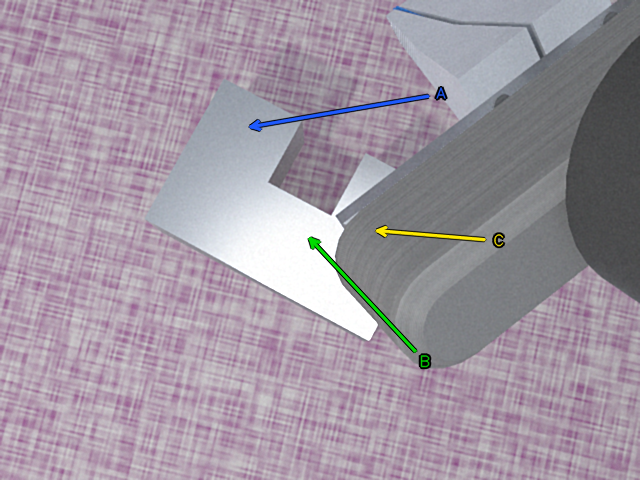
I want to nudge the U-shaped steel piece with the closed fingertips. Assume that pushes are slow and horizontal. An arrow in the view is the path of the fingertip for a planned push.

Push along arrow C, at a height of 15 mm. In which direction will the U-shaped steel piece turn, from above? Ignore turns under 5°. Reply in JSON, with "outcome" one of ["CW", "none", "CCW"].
{"outcome": "none"}
